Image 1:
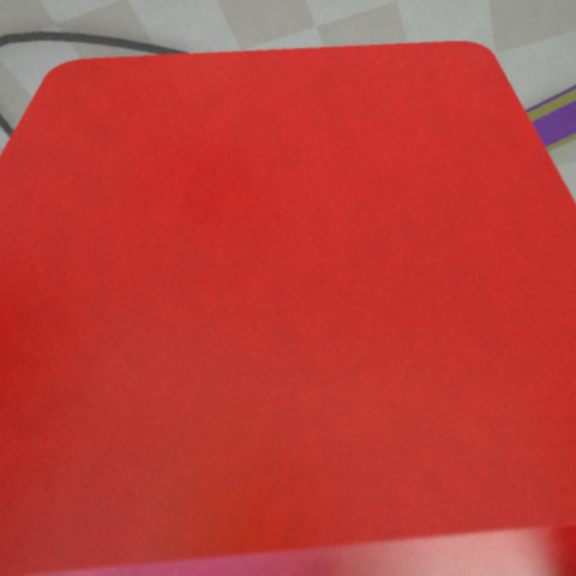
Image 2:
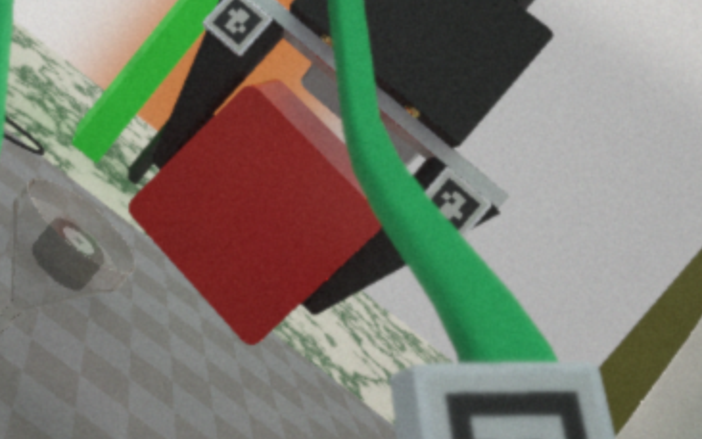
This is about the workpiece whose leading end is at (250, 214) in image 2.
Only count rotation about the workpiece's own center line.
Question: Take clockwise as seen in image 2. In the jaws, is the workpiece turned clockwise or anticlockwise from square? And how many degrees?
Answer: 5° clockwise

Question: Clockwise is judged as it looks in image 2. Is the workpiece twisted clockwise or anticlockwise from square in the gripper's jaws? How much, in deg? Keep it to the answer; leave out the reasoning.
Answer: 5° clockwise

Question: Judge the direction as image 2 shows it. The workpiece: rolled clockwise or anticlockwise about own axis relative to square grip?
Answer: Clockwise

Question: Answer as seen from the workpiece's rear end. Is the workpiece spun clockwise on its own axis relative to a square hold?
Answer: No
